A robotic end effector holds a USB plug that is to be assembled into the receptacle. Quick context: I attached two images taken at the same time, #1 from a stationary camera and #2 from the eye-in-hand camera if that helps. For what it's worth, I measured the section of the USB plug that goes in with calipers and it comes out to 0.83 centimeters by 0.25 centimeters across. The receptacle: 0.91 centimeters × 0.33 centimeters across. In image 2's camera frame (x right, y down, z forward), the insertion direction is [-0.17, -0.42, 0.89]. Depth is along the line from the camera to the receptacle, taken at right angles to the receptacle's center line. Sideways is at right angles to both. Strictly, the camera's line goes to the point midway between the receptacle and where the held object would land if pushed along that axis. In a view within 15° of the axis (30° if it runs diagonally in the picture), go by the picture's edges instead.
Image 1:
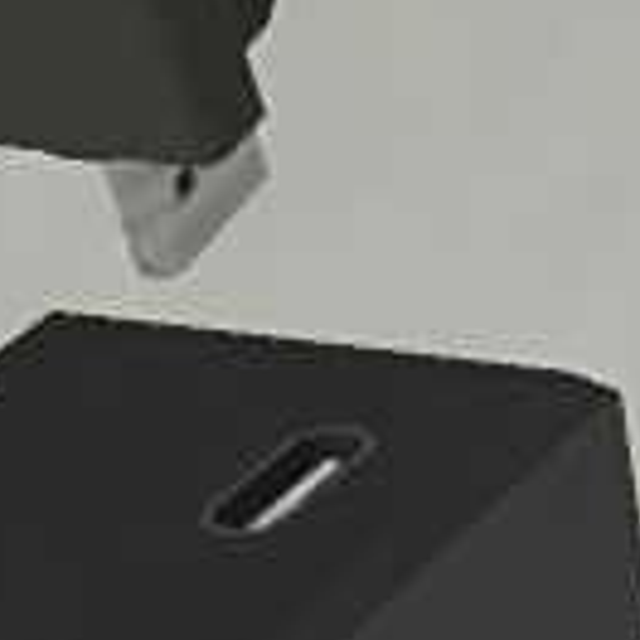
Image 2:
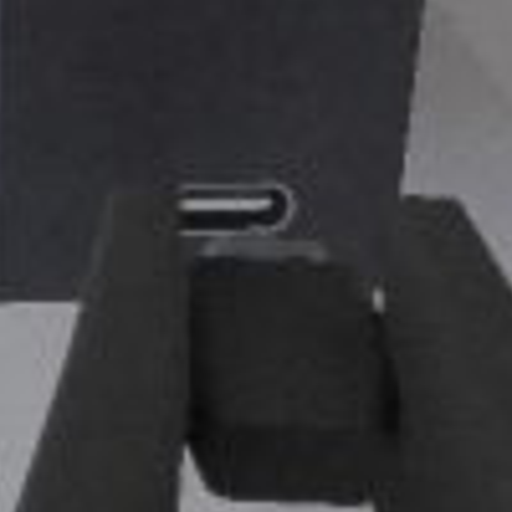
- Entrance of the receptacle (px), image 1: [289, 479]
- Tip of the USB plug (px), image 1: [203, 223]
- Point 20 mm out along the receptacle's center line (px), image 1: [203, 25]
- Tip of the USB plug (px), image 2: [264, 254]
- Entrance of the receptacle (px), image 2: [229, 208]
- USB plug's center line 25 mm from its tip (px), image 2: [292, 437]
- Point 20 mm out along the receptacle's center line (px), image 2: [299, 329]
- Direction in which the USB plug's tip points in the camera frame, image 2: [0.01, -0.42, 0.91]
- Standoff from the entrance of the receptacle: 11.5 mm
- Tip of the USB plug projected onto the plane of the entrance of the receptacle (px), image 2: [226, 189]
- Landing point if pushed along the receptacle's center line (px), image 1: [253, 479]

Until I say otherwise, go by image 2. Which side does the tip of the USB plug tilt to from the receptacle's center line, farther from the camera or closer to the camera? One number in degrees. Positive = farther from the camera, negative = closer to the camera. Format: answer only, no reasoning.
5

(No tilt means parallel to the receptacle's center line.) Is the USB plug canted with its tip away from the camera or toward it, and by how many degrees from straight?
Tip away from the camera, 5°

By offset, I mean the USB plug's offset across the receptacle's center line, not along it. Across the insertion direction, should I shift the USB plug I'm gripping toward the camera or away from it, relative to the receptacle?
I should shift it away from the camera.

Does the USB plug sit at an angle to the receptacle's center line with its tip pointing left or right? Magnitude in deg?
Right, 9°

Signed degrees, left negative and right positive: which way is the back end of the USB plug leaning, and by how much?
-9°

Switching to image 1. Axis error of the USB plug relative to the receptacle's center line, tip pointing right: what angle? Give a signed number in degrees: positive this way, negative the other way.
6
